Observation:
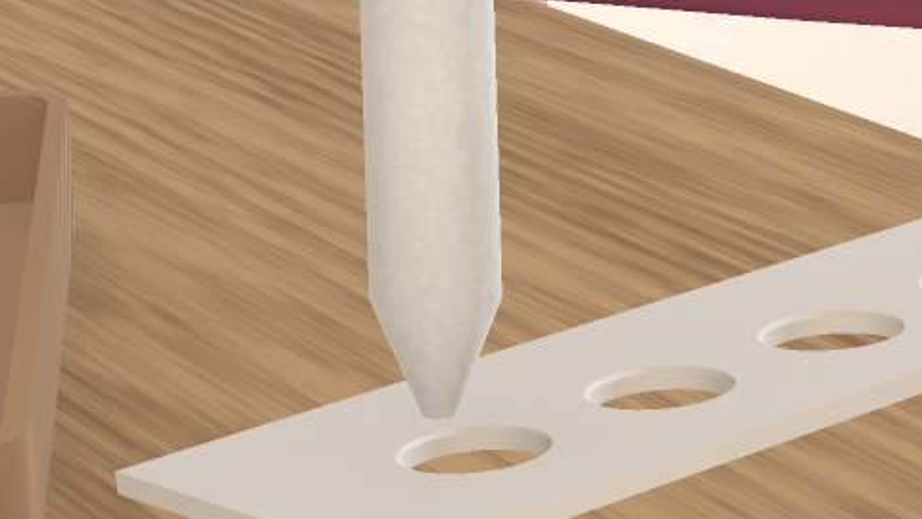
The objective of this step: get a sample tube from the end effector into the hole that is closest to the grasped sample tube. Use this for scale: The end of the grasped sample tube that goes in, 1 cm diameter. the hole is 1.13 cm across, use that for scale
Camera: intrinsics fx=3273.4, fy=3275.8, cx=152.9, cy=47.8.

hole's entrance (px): [473, 449]

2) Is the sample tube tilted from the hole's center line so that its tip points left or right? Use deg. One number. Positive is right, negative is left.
-5
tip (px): [439, 415]
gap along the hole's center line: 3.4 mm
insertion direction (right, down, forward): [0.12, 0.98, 0.16]
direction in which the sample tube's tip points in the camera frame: [0.04, 1.00, 0.09]
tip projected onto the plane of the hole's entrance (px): [444, 458]

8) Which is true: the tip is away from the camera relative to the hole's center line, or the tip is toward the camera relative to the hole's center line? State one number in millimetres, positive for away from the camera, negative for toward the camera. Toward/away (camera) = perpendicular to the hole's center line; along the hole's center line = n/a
-1.7

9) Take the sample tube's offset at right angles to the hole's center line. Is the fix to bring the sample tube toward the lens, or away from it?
Away from the lens, 1.7 mm.

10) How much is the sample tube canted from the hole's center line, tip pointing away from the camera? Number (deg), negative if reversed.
-4

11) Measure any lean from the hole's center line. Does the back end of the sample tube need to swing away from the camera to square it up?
No
